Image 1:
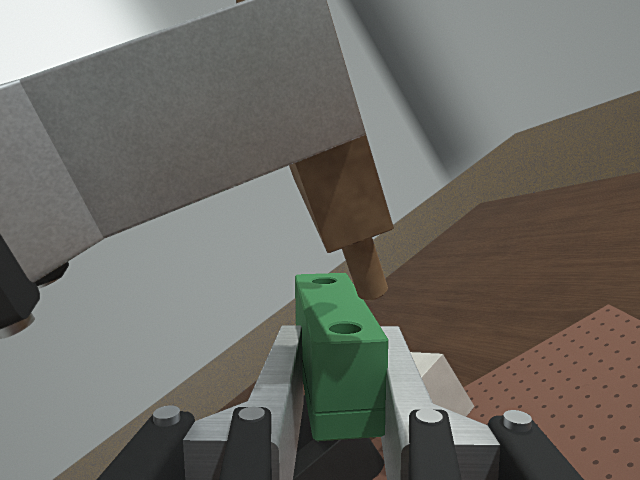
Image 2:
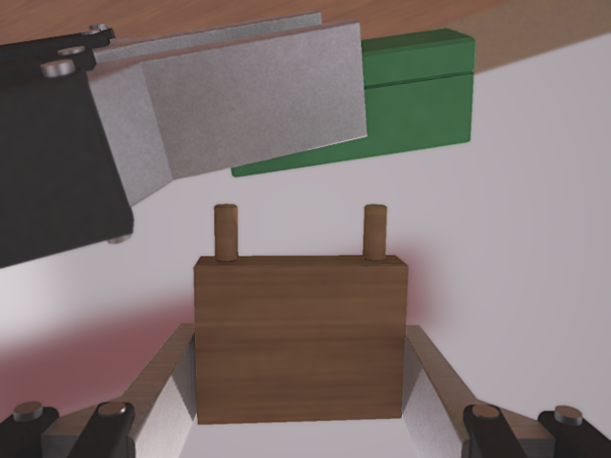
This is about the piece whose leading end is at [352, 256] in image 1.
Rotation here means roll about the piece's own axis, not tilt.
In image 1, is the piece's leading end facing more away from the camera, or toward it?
away

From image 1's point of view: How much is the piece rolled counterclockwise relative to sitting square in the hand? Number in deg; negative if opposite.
-4
